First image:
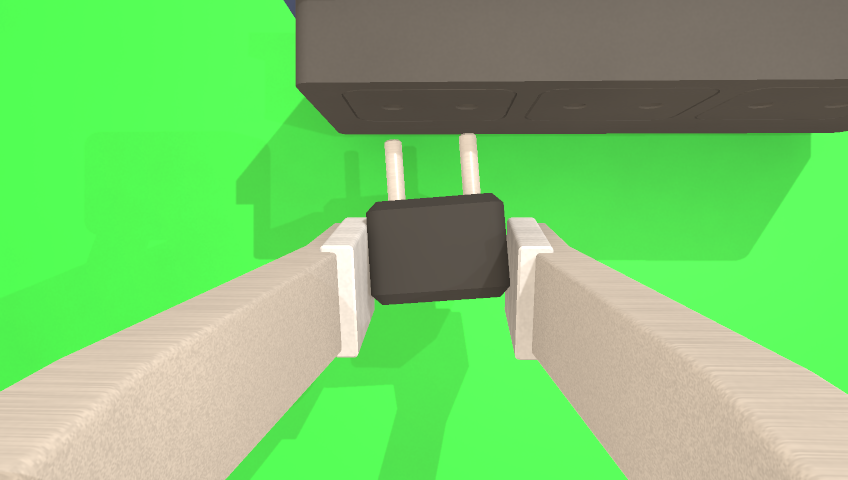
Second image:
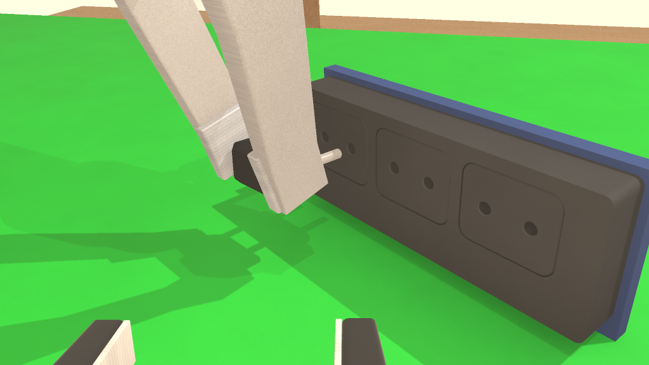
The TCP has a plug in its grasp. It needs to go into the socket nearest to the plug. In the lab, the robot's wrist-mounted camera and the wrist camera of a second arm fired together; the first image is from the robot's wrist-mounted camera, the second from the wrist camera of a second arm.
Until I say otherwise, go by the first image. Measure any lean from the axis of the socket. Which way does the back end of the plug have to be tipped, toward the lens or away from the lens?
Away from the lens
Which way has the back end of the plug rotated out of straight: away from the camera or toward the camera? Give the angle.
Toward the camera, 4°
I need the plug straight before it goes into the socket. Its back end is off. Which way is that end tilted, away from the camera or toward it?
Toward the camera.
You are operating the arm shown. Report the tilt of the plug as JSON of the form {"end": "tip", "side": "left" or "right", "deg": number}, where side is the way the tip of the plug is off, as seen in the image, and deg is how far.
{"end": "tip", "side": "left", "deg": 4}
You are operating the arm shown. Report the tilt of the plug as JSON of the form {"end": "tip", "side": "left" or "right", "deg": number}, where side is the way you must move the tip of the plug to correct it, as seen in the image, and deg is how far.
{"end": "tip", "side": "right", "deg": 4}
